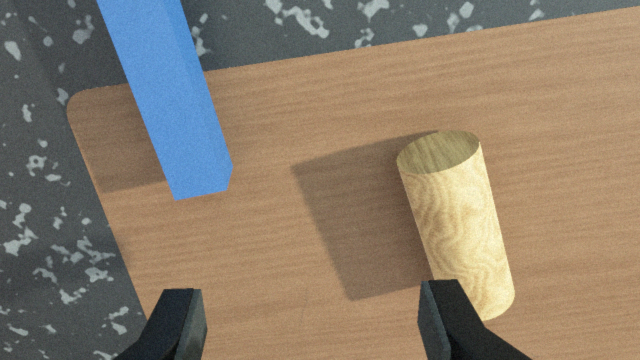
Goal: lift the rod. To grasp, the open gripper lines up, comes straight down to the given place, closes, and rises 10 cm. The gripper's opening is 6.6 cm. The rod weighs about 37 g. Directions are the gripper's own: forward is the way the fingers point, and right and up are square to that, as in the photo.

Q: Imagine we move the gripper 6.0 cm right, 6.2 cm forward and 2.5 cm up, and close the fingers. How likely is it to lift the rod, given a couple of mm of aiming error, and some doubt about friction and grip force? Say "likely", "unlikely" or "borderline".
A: likely

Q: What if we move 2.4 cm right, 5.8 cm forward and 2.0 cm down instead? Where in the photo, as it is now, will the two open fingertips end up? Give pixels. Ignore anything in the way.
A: [289, 251] and [443, 246]

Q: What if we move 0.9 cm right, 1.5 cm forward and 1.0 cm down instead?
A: [242, 301] and [432, 294]

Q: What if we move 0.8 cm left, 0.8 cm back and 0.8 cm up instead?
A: [167, 307] and [397, 299]

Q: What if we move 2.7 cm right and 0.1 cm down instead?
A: [291, 308] and [503, 301]

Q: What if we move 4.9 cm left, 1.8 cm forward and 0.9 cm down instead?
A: [72, 297] and [264, 290]

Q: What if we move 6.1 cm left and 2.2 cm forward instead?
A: [36, 271] and [229, 265]

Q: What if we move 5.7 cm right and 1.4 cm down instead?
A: [387, 336] and [589, 328]
